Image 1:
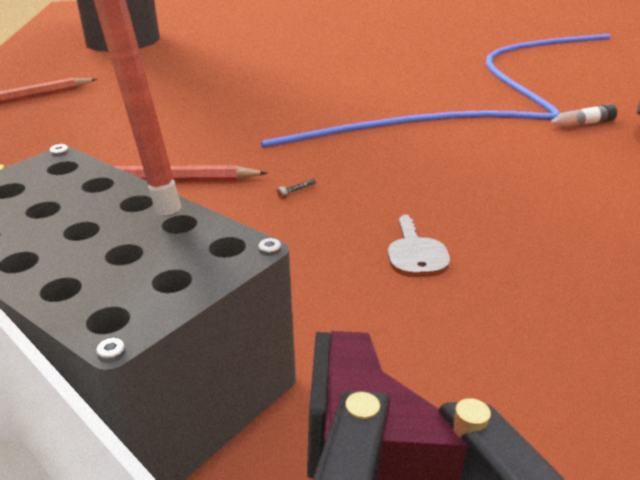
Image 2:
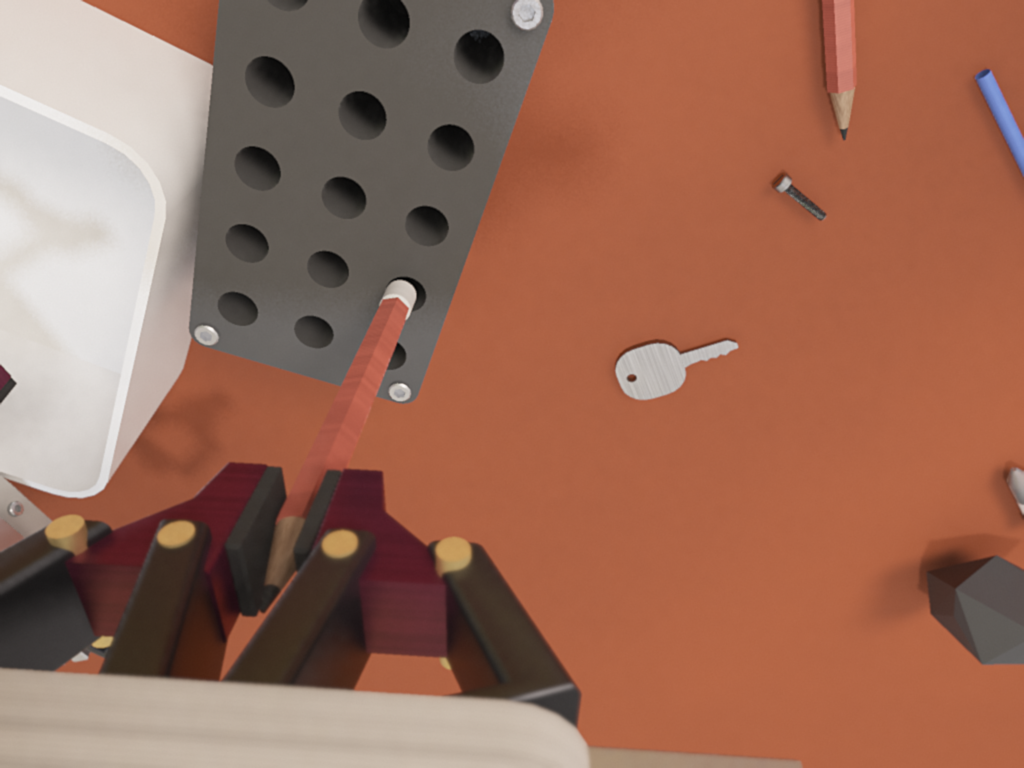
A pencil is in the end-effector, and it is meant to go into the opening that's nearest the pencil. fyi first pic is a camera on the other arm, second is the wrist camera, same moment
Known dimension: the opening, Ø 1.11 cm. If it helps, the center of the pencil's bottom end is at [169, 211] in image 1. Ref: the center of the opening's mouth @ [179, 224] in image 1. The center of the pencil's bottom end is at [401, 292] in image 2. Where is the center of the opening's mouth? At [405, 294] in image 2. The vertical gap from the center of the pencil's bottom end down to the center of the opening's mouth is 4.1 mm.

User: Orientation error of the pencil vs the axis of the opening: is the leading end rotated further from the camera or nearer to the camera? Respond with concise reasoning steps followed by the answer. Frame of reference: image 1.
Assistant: Leading end at [169, 211]
50 mm back along its center line: [124, 53]
If it were straight, that would be at [143, 53]
The difference has a component of 3.0 px further from the camera
At about 1.12 px/mm, that's 3.0 / 1.12 = 2.7 mm
Its back end leans asin(2.7 / 50) = 3° that way, so its leading end points nearer to the camera
Final answer: nearer

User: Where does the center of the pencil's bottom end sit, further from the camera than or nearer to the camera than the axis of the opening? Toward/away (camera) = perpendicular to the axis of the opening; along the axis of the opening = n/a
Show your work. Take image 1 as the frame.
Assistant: Image 1: leading end at [169, 211], opening at [179, 224]
Image 2: leading end at [401, 292], opening at [405, 294]
Let g be the gap along the axis, d the offset away from image 1's camera, and s the offset to the right in image 1
s ≈ -2.5 mm
In image 1 it looks 4.2 mm out along the axis: 0.86 g + 0.51 d = 4.2
In image 2 it looks -0.1 mm out along the axis: 0.53 g - 0.68 d + 0.5 s = -0.1
Solving: g = 4.0 mm, d = 1.4 mm
Final answer: further

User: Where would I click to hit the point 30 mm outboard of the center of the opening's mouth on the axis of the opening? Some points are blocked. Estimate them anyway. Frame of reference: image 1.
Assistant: [165, 135]

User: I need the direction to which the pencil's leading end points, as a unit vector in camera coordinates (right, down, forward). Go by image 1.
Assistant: [0.13, 0.85, 0.52]

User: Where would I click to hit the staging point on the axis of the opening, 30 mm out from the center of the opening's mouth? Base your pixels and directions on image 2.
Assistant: [386, 359]

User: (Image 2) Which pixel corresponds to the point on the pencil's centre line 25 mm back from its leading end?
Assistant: [382, 337]

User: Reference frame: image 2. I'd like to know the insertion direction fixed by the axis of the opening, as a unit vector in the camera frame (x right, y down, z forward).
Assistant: [0.04, -0.61, 0.79]

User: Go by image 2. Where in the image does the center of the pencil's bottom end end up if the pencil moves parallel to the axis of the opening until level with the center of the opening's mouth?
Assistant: [404, 285]

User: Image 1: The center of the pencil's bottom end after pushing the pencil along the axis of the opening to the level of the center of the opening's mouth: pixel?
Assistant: [171, 223]

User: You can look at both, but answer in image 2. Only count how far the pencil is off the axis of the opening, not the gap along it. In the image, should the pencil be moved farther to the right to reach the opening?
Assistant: Yes
